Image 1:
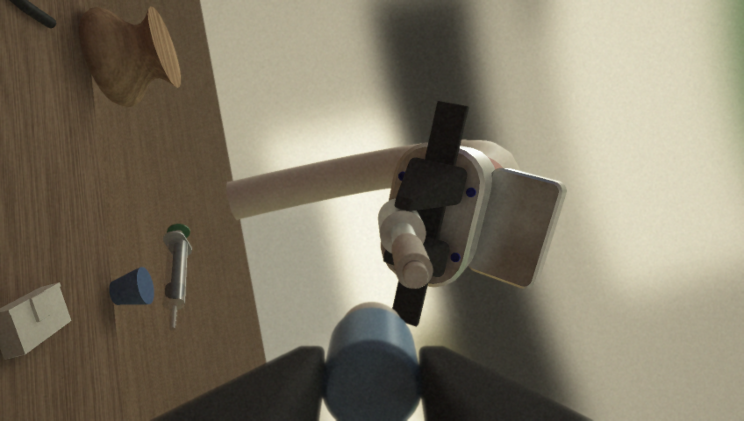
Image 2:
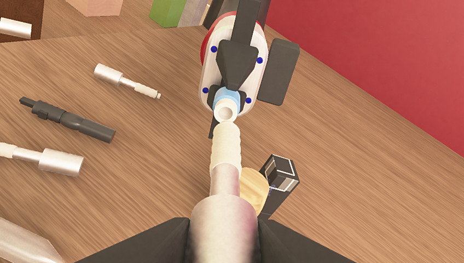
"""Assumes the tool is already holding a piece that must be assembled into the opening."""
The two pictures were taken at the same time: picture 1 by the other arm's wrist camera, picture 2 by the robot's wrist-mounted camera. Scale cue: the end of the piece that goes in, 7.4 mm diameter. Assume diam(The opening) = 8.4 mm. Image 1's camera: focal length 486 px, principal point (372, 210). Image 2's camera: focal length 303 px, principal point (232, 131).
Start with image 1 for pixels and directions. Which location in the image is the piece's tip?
(416, 276)
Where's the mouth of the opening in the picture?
(371, 332)
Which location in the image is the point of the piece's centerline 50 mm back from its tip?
(403, 236)
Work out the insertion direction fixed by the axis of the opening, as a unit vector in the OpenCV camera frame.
[0.00, 0.14, -0.99]
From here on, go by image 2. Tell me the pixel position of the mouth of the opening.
(225, 113)
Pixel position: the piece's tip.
(226, 127)
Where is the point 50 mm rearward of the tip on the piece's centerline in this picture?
(224, 207)
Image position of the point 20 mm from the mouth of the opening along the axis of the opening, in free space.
(223, 129)
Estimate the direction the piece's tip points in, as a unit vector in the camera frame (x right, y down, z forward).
[0.00, -0.49, 0.87]
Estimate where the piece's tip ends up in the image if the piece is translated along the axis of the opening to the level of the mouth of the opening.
(230, 93)
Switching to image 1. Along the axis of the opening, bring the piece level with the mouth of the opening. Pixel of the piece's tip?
(433, 332)
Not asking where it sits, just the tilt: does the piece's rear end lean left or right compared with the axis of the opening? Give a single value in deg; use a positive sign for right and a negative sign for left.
0
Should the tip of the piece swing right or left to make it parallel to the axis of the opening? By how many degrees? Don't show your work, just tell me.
0 deg
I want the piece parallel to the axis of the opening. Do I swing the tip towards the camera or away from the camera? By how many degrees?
Towards, 3 deg
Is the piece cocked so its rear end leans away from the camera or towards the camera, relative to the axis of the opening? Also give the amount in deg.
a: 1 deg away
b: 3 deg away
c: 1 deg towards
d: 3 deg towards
d
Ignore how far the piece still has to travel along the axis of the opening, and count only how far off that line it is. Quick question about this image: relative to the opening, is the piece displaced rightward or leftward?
It's displaced rightward.
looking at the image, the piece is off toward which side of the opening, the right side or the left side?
the right side
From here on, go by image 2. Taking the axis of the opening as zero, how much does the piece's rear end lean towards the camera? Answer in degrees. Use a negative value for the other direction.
-1
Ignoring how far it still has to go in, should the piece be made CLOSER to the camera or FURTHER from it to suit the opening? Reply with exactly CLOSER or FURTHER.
FURTHER
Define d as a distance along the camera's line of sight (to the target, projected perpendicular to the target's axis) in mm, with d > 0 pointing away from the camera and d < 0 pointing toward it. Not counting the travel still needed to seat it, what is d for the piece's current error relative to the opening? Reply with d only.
-13
